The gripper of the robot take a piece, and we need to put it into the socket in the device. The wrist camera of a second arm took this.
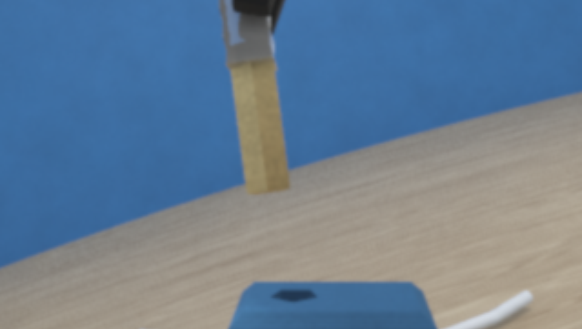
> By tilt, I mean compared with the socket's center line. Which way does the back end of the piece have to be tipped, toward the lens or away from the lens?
Toward the lens
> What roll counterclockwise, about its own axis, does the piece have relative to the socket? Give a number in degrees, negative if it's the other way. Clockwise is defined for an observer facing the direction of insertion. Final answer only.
1.2
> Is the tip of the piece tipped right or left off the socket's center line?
Right
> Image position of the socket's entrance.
(294, 295)
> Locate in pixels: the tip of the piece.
(269, 191)
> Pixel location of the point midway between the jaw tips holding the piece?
(252, 24)
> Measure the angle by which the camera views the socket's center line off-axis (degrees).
74.0
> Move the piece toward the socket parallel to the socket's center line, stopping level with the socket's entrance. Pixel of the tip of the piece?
(271, 297)
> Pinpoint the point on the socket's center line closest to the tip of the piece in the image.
(293, 190)
